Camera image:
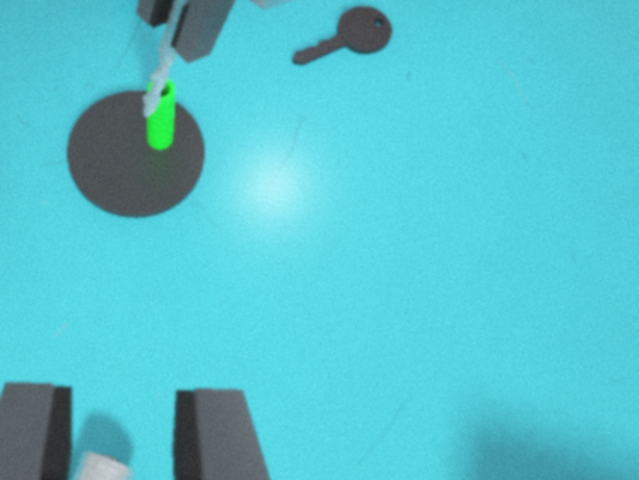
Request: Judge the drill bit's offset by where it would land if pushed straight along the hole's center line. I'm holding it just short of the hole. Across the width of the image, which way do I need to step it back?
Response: To the right.
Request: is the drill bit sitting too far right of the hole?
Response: no
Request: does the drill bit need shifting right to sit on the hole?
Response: yes
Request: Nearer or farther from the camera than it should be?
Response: nearer
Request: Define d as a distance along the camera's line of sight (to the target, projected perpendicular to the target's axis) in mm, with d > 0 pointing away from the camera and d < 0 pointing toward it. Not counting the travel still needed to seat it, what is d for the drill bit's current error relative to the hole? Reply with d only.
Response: -10
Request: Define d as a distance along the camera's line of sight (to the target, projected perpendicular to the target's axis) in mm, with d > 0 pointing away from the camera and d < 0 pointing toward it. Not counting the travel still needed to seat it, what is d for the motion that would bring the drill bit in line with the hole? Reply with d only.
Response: 10
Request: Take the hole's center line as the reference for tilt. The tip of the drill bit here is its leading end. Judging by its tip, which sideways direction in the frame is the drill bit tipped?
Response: Left
